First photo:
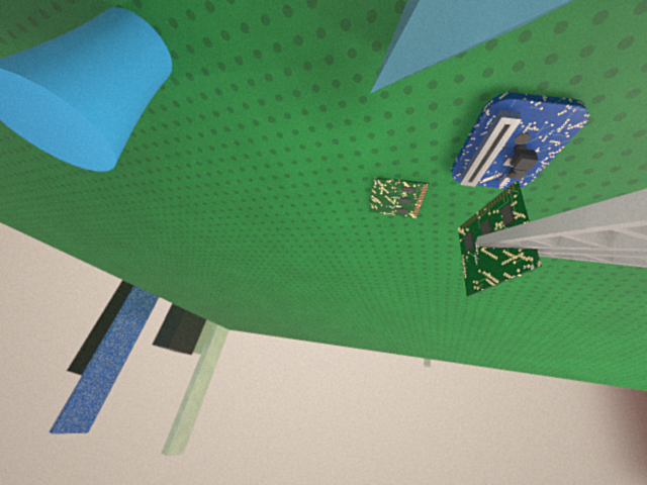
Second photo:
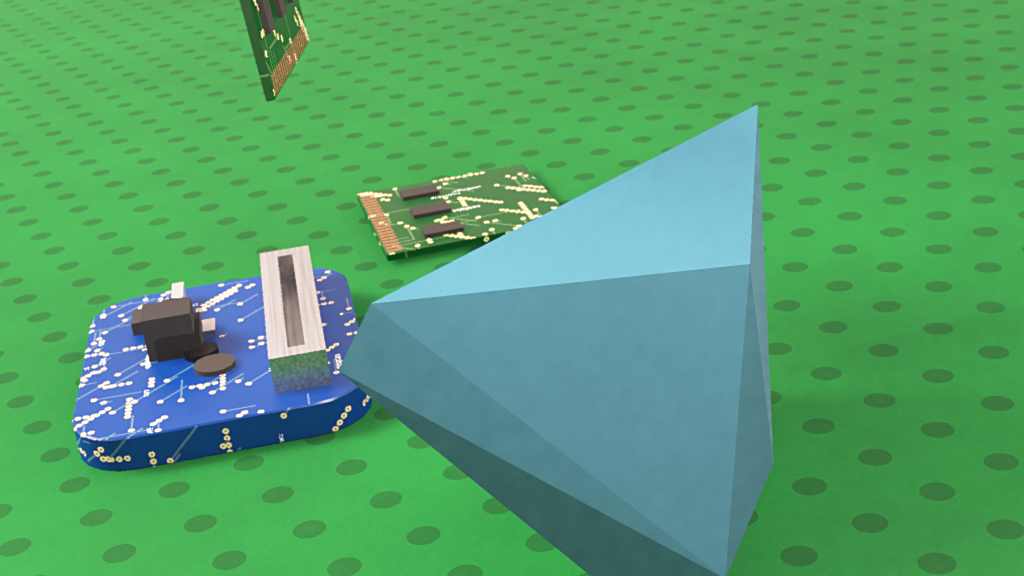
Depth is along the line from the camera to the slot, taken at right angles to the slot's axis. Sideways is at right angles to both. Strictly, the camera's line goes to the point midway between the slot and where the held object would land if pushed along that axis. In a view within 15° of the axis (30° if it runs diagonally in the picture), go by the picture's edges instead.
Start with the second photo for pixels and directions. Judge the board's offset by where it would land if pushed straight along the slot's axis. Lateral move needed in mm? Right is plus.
-7.3 mm
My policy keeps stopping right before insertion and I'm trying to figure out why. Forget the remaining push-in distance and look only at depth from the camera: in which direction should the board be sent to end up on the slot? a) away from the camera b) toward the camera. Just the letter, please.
a
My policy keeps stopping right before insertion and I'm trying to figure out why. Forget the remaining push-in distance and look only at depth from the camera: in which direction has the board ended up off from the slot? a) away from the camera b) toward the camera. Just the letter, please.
b
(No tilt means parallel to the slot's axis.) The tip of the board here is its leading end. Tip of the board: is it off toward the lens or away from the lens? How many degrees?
Toward the lens, 3°
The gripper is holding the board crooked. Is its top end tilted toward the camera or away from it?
away
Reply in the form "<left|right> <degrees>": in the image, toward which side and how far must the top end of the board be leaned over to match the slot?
right 5
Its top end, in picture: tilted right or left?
left
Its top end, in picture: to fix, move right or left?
right
